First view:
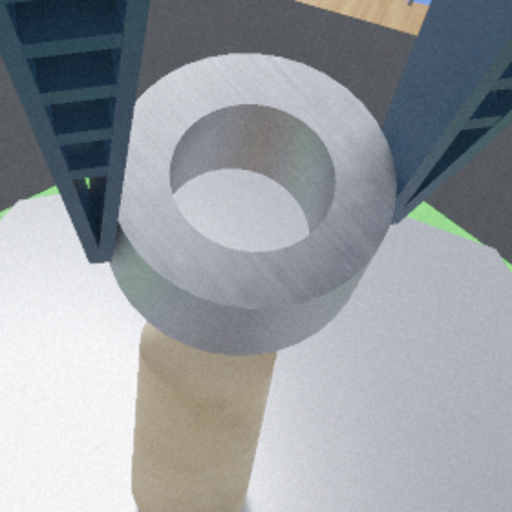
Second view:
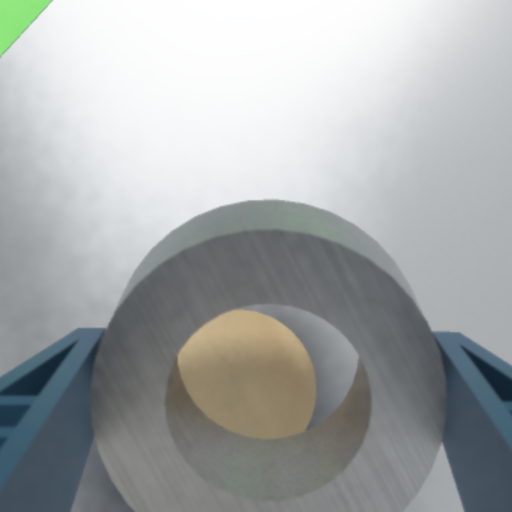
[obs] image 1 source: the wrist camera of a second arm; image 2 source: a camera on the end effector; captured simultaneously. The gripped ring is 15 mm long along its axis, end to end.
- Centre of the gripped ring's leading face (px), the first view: (234, 235)
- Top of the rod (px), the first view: (208, 344)
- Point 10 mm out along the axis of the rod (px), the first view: (215, 293)
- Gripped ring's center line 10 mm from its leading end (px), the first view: (246, 196)
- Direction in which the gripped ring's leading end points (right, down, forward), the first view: [-0.01, 0.28, 0.96]
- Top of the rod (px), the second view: (238, 388)
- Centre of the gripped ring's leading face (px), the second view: (267, 352)
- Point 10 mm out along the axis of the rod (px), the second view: (239, 390)
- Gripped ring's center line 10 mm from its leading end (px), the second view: (268, 386)
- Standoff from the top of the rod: 16.0 mm
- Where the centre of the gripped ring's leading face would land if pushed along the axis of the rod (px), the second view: (261, 354)
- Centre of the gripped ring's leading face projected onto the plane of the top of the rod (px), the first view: (221, 320)
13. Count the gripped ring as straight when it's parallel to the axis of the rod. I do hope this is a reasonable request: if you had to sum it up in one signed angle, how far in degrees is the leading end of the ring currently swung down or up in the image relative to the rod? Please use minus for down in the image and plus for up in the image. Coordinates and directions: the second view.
+20°
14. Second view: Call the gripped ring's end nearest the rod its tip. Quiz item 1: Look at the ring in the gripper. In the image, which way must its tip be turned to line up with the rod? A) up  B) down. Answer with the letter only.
B
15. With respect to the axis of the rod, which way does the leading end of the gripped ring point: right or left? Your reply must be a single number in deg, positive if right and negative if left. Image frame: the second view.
+2
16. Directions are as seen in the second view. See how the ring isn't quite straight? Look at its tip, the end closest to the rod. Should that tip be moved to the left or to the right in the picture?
Left
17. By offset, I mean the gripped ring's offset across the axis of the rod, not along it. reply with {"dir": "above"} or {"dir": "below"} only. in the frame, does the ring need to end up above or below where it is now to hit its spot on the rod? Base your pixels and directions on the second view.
{"dir": "below"}
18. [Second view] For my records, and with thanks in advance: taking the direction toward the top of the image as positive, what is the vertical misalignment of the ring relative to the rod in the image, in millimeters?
+4.1 mm
